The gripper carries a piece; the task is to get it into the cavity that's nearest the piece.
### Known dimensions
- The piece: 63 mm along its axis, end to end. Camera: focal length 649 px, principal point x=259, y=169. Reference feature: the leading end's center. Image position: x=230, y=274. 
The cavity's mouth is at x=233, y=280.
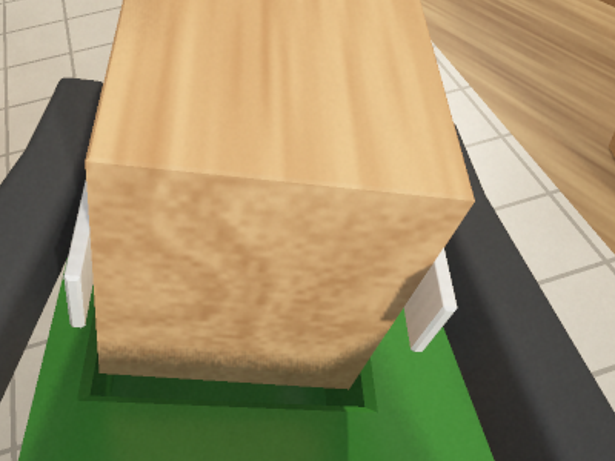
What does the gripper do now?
Tilt the piece's rear end 3° to the left and 3° away from the viewer, pivoting on its leading end. Then push it straight in.

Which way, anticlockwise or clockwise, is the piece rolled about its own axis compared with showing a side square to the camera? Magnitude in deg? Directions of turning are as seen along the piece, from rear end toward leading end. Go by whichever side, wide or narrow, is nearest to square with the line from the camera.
anticlockwise, 10°
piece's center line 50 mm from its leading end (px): x=268, y=115
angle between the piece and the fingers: 90°
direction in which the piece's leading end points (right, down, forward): [-0.16, 0.64, 0.75]
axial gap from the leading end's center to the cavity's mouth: 4 mm
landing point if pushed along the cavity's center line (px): x=228, y=284
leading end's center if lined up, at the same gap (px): x=235, y=269
